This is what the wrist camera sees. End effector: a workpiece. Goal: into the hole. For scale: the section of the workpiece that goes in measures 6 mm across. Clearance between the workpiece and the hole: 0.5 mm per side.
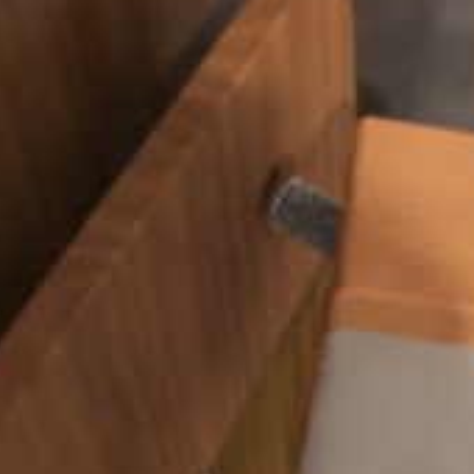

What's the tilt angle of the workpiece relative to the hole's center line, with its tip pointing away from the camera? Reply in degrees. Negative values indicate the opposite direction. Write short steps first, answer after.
Tip at (282, 200)
10 mm back along its center line: (361, 247)
If it were straight, that would be at (367, 230)
The difference has a component of 1.8 px away from the camera
At about 2.24 px/mm, that's 1.8 / 2.24 = 0.8 mm
Its tail end leans asin(0.8 / 10) = 5° that way, so its tip points towards the camera
Answer: -5
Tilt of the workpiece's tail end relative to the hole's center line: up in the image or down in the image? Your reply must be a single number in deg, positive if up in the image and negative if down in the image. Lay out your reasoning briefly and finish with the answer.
Tip at (282, 200)
10 mm back along its center line: (361, 247)
If it were straight, that would be at (367, 230)
The difference has a component of 17.9 px down in the image
At about 9.73 px/mm, that's 17.9 / 9.73 = 1.8 mm
Its tail end leans asin(1.8 / 10) = 10° that way, so its tip points up in the image
Answer: -10
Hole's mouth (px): (274, 196)
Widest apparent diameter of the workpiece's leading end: 55 px
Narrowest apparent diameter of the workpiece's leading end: 12 px
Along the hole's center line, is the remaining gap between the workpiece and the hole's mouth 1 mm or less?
Yes
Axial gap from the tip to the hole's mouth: 0.7 mm
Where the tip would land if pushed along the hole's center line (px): (276, 198)
